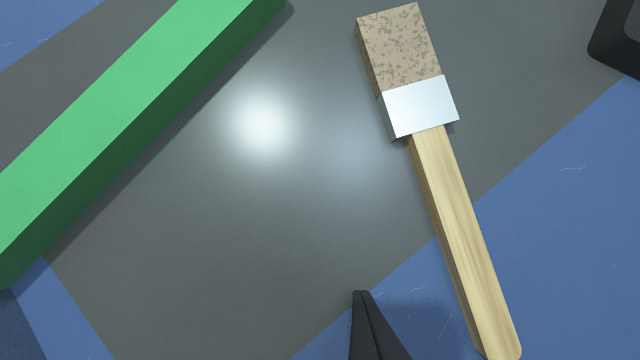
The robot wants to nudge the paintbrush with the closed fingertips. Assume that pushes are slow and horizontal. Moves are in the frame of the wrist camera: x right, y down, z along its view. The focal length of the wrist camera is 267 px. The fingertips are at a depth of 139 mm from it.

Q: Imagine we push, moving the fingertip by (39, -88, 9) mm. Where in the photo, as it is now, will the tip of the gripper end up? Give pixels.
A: (427, 129)

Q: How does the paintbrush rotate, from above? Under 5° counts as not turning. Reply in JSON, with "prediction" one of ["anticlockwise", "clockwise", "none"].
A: {"prediction": "none"}

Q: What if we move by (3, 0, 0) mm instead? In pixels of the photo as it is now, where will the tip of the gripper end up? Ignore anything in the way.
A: (365, 296)

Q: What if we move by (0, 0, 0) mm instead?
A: (360, 296)

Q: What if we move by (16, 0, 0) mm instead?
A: (390, 296)

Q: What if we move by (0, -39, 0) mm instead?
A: (360, 221)

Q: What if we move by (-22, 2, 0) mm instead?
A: (317, 300)
